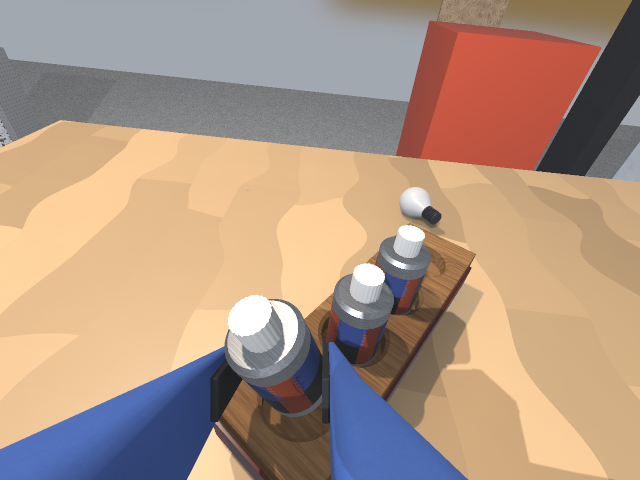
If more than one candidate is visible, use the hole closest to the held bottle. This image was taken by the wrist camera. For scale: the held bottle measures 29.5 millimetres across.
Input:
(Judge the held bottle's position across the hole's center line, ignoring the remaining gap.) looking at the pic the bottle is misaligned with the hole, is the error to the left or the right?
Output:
to the left
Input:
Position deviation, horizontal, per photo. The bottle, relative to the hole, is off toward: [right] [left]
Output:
Left
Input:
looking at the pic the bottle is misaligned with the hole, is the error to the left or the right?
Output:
to the left
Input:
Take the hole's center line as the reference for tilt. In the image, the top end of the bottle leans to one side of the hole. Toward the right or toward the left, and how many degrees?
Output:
Toward the left, 16°
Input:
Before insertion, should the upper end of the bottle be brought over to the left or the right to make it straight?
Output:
right
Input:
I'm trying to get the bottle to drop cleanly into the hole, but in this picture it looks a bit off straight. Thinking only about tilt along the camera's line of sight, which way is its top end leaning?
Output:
Toward the camera
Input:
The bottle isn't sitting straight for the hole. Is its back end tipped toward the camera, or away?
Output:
Toward
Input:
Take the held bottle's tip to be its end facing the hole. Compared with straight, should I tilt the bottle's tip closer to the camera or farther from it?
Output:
Closer to the camera.
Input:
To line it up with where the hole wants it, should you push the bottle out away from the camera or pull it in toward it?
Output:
Pull in
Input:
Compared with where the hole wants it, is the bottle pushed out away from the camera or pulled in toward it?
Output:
Pushed out
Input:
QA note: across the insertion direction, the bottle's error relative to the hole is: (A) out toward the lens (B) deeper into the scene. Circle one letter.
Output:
B
